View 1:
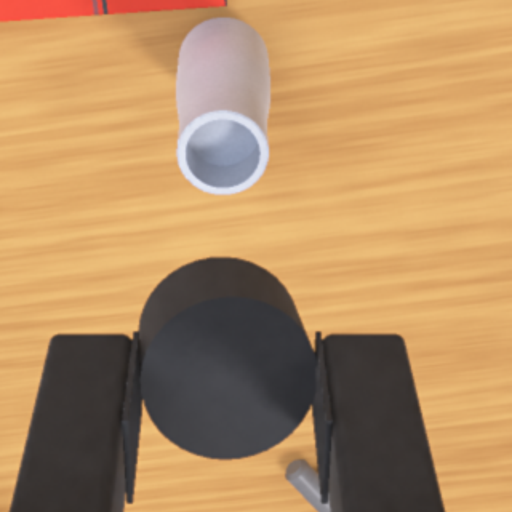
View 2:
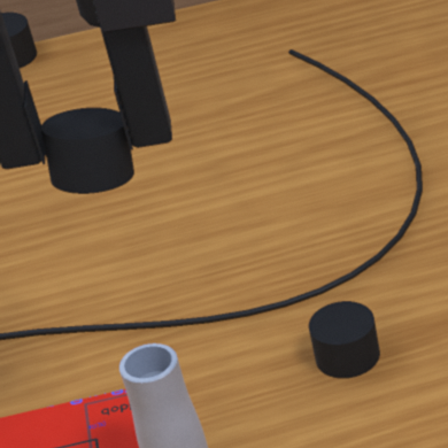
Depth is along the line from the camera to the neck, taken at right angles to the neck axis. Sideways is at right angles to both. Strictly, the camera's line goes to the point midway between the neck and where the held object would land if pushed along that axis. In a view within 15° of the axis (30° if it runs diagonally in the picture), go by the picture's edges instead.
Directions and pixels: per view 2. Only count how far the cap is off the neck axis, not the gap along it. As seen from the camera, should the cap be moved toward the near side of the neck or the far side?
near

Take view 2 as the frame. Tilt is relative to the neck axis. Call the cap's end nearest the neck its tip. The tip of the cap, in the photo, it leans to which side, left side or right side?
left

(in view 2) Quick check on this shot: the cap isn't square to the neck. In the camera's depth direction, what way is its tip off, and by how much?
Toward the camera, 10°

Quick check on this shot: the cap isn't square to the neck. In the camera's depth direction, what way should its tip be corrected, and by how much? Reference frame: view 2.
Away from the camera, 10°

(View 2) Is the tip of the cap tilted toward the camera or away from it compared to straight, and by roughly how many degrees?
Toward the camera, 10°
